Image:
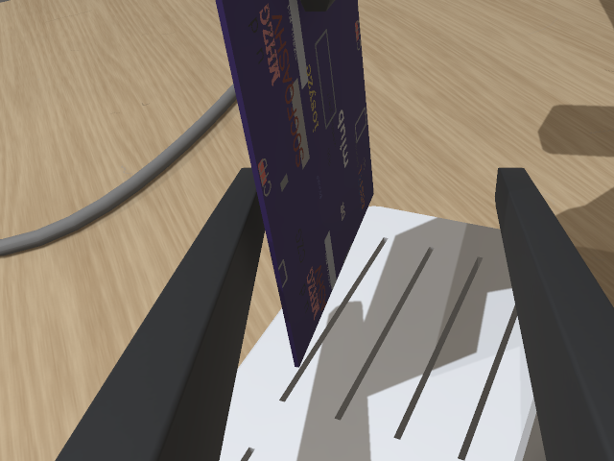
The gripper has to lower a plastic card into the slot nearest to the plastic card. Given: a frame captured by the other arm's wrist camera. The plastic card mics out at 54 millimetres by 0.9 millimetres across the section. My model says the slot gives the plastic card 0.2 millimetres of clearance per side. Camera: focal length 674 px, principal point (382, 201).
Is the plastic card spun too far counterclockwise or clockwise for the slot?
Counterclockwise

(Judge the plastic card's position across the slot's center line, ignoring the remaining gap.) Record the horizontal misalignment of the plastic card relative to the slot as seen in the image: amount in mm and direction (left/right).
1.6 mm right

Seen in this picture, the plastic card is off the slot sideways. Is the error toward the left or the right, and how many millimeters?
Toward the right, 1.6 mm

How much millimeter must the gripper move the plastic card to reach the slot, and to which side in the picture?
1.6 mm to the left

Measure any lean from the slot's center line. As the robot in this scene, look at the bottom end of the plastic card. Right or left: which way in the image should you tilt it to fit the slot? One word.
right

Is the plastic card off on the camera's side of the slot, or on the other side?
the camera's side

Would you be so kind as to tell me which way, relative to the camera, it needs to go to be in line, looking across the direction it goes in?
Away from the camera
